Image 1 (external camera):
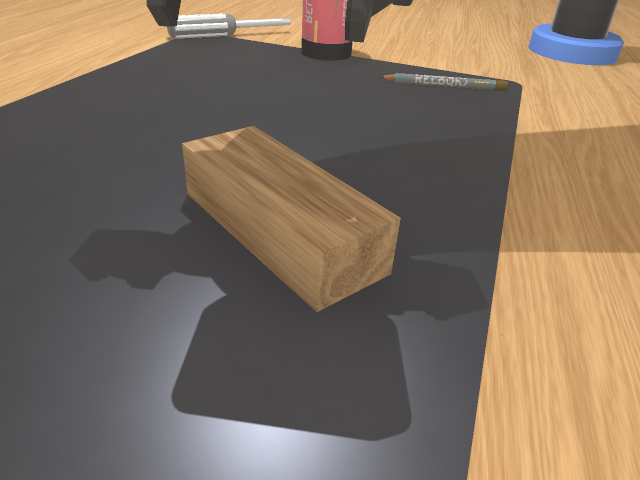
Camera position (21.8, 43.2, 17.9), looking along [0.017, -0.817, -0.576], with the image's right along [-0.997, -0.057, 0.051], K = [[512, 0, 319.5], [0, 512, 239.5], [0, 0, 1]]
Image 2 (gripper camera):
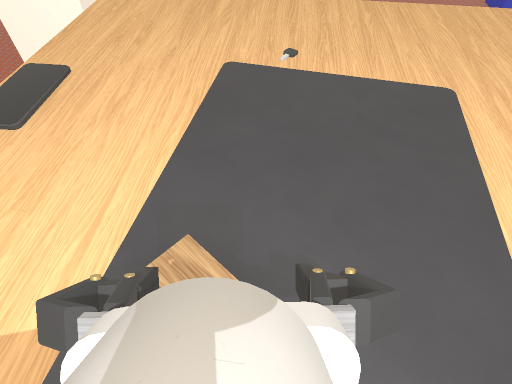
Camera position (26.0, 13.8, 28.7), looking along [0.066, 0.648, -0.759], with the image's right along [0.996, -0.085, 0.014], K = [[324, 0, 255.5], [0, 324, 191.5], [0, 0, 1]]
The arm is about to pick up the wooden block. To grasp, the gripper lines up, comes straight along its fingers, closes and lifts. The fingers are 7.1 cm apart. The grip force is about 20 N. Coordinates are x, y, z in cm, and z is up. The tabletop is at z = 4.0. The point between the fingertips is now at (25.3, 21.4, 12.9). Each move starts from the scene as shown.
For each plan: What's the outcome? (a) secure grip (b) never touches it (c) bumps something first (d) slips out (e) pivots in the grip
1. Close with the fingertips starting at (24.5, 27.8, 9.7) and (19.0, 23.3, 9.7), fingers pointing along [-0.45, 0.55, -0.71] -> b
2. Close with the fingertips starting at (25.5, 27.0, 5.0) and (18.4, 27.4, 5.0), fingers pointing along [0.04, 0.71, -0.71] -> c
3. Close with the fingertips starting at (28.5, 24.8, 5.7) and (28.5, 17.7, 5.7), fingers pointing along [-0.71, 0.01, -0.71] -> d
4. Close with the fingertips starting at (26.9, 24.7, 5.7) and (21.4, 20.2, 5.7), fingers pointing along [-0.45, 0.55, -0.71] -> a
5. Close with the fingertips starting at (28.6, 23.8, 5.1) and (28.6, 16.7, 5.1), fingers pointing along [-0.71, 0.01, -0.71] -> d
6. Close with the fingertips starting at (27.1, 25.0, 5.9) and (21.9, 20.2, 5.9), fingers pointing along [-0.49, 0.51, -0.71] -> a
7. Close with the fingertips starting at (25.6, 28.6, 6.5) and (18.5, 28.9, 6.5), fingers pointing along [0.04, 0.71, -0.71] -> d
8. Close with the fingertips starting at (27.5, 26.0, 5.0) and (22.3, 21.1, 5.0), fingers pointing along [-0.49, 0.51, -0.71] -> a
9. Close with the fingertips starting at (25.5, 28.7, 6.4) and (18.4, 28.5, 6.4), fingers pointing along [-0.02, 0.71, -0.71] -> d
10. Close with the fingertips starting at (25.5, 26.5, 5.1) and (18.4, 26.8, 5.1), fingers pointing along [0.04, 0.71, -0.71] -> c
